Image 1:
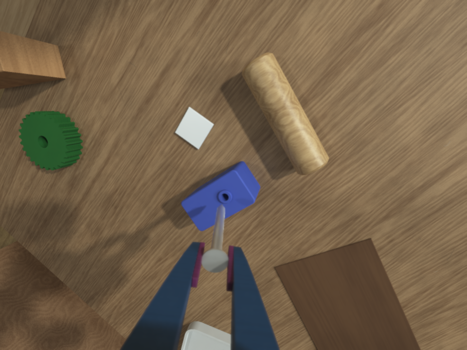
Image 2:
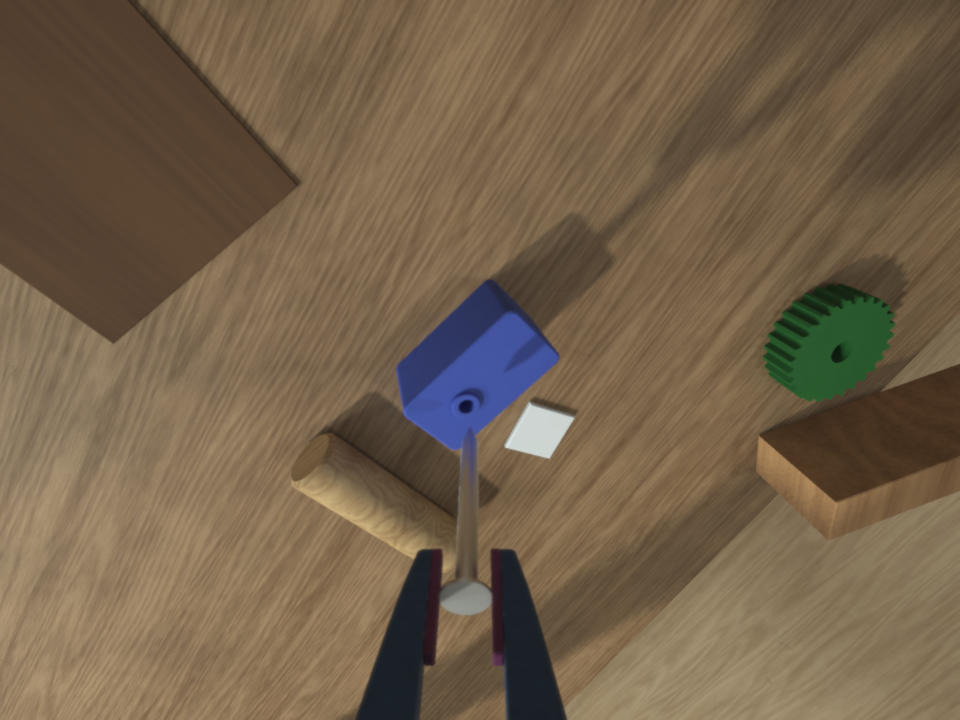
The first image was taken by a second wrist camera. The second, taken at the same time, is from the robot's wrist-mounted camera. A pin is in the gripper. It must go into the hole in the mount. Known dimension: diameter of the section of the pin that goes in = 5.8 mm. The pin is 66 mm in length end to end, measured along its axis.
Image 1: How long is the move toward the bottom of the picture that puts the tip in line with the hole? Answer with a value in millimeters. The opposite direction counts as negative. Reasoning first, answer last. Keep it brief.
Tip at (221, 204), hole at (224, 197)
Gap along the axis ≈ 13.6 mm
Pushed straight in, it lands at (226, 198)
Its miss has a component of 0.6 px toward the bottom of the picture
Scale that way ≈ 1.21 px/mm
Offset = 0.6 / 1.21 = 0.5 mm
Answer: -0.5
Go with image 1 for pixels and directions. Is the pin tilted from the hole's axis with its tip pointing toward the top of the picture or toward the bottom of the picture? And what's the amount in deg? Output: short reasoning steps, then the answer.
Tip at (221, 204)
50 mm back along its center line: (217, 242)
If it were straight, that would be at (196, 239)
The difference has a component of 1.4 px toward the bottom of the picture
At about 1.67 px/mm, that's 1.4 / 1.67 = 0.8 mm
Its back end leans asin(0.8 / 50) = 1° that way, so its tip points toward the top of the picture
Answer: up, 1°
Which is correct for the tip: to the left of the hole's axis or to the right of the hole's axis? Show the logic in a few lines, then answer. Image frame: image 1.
Tip at (221, 204), hole at (224, 197)
Gap along the axis ≈ 13.6 mm
Pushed straight in, it lands at (226, 198)
Its miss has a component of 1.6 px to the right
Scale that way ≈ 1.25 px/mm
Offset = 1.6 / 1.25 = 1.3 mm
Answer: right
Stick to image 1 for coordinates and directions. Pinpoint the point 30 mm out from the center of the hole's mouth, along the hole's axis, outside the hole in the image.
(213, 213)
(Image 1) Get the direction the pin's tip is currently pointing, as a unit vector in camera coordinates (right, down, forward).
[0.00, -0.29, 0.96]
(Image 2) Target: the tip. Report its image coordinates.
(470, 427)
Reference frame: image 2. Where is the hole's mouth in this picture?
(466, 406)
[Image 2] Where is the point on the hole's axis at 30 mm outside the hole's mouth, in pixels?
(485, 457)
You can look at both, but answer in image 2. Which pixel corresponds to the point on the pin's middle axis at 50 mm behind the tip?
(467, 544)
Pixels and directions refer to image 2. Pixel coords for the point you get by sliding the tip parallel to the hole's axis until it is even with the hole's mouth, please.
(462, 406)
